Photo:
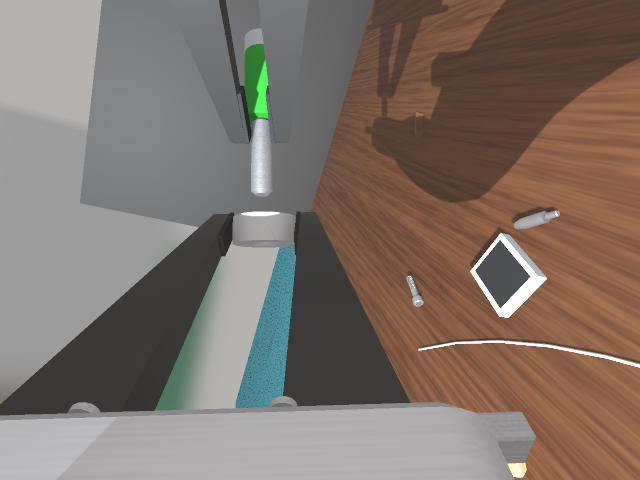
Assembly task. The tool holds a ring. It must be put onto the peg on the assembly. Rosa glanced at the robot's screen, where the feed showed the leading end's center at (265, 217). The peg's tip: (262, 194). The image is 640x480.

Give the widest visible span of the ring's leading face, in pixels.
64
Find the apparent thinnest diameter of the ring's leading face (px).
12
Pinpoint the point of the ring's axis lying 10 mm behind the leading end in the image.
(265, 239)
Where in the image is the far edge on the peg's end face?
(262, 196)
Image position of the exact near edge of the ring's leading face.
(265, 211)
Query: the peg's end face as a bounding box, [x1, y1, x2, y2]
[255, 193, 269, 196]
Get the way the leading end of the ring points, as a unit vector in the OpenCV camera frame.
[-0.02, -0.99, 0.15]
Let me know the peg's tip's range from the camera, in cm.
16.7 cm
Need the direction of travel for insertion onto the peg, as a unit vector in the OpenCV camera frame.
[-0.02, -0.99, 0.15]
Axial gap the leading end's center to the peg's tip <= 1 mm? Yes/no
no
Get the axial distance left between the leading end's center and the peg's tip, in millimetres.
12
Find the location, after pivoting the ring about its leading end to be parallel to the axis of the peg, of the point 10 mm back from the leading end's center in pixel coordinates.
(265, 239)
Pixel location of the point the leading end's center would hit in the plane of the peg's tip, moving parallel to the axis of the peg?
(265, 192)
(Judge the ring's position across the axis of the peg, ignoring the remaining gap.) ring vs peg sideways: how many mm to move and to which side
1 mm, left
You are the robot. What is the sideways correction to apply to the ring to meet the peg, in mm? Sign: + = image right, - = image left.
-1 mm
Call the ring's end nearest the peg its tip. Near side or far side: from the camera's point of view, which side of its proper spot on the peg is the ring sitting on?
Near side
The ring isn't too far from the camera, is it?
No, it isn't.
